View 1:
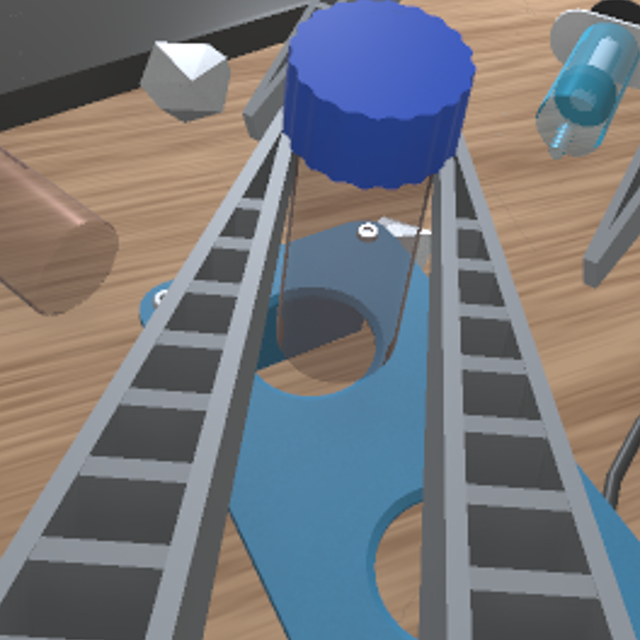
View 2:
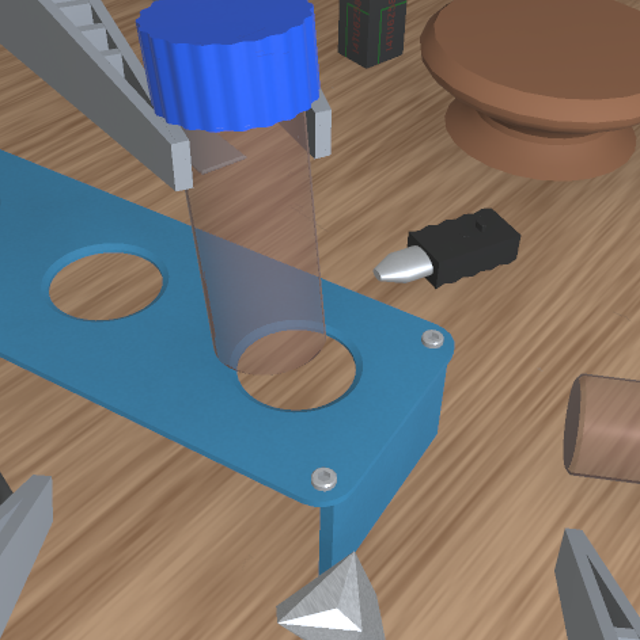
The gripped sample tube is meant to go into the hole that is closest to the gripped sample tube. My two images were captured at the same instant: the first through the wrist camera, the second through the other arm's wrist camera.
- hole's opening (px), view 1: [312, 339]
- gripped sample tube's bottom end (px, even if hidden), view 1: [337, 331]
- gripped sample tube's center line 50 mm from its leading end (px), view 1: [368, 143]
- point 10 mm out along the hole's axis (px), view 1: [315, 302]
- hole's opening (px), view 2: [296, 363]
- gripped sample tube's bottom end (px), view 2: [270, 343]
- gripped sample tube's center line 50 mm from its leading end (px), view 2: [240, 120]
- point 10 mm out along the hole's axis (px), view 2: [296, 329]
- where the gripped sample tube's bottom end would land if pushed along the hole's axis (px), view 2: [271, 362]
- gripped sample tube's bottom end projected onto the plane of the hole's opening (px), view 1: [334, 352]
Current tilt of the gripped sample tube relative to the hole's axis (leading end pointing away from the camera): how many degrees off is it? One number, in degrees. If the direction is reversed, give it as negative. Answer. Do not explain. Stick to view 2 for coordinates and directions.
-6
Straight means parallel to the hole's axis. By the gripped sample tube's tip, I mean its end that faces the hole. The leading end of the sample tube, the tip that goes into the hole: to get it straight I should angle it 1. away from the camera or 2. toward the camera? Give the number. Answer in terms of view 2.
1
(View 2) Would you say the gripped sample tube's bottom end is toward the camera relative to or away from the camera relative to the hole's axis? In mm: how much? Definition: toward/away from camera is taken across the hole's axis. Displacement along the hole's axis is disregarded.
away, 1 mm
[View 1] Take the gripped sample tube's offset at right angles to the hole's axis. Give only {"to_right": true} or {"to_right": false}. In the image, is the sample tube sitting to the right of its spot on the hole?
{"to_right": true}
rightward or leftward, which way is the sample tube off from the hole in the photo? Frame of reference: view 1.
rightward
